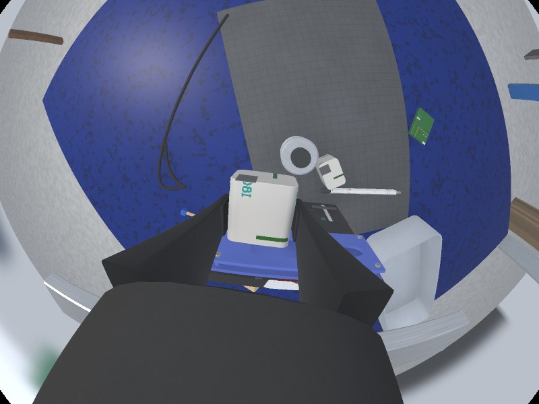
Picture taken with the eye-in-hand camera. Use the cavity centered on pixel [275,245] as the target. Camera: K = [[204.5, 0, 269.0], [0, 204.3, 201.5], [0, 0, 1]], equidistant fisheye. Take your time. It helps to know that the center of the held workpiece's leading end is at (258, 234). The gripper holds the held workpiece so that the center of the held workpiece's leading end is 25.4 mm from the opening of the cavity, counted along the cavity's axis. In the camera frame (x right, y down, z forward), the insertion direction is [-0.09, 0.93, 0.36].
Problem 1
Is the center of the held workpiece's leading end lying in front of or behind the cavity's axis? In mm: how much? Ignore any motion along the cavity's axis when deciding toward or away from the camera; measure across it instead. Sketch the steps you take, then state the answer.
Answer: Leading end at (258, 234), cavity at (275, 245)
Gap along the axis ≈ 25.4 mm
Pushed straight in, it lands at (256, 266)
Its miss has a component of 22.7 px toward the viewer
Scale that way ≈ 0.81 px/mm
Offset = 22.7 / 0.81 = 28.0 mm
Answer: 28.0 mm in front

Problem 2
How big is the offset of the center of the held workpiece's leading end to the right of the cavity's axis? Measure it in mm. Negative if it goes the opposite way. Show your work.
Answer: Leading end at (258, 234), cavity at (275, 245)
Gap along the axis ≈ 25.4 mm
Pushed straight in, it lands at (256, 266)
Its miss has a component of 16.7 px to the left
Scale that way ≈ 1.39 px/mm
Offset = 16.7 / 1.39 = 12.0 mm
Answer: -12.0

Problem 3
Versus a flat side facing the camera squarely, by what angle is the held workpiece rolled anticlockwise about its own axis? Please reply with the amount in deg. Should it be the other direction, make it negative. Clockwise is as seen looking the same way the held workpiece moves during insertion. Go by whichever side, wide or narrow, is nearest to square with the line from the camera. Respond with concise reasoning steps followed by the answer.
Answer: Across its leading end, its midline runs from (231, 230) to (286, 237)
Square to the camera, that would run from (230, 230) to (286, 237)
So it's rolled about 1° clockwise
Answer: -1

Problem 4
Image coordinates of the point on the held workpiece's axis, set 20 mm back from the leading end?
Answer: (262, 203)

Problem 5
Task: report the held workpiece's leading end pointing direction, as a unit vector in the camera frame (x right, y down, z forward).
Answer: [-0.12, 0.93, 0.35]

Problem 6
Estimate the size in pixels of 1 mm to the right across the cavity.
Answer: 1.3

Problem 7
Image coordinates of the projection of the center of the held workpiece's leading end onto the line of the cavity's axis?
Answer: (279, 216)
